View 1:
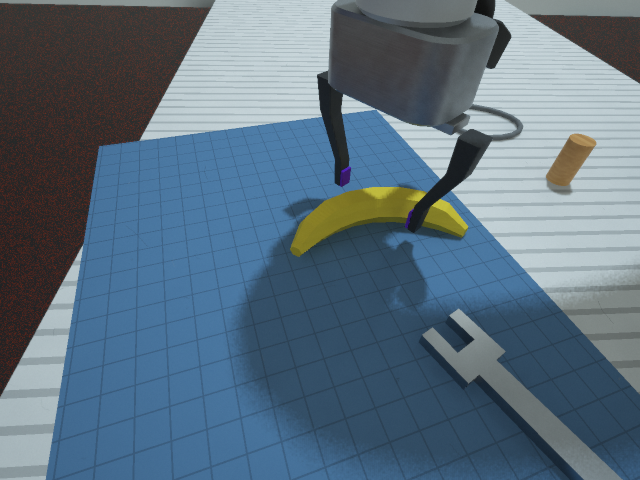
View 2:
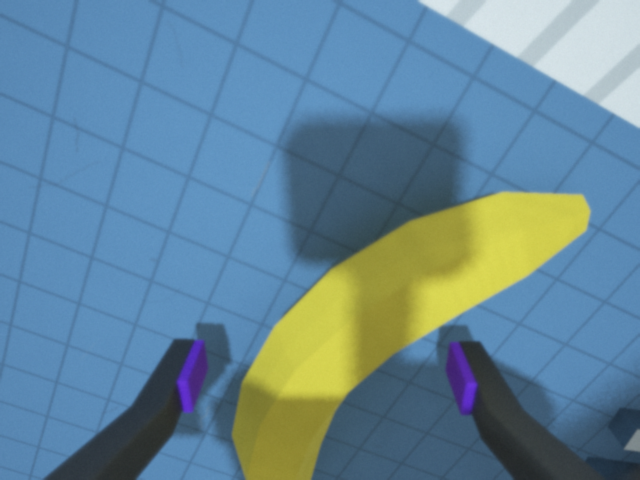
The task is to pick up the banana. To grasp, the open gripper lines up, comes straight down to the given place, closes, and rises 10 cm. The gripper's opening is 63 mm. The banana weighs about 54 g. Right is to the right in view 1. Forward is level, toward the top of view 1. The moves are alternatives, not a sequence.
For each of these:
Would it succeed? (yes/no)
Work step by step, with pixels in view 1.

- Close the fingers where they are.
Open fingertips: (345, 185) and (408, 224)
Their height above the table: 15 mm
Way in: clear.
The fingers overlap it by 10 mm from their tips.
They meet a corner or a slope.
That's too steep for friction to hold.
Answer: no

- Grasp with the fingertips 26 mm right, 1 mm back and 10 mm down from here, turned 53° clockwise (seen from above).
Open fingertips: (406, 242) and (405, 190)
Their height above the table: 5 mm
Way in: clear.
The fingers overlap it by 20 mm from their tips.
Width at the pads: 27 mm
Once gripped, the pads press on it head-on.
Weight: about 54 g
Center of mass: (375, 212), 27 mm horizontally from the middle of where it's gripped
The pads can hold that.
Answer: yes
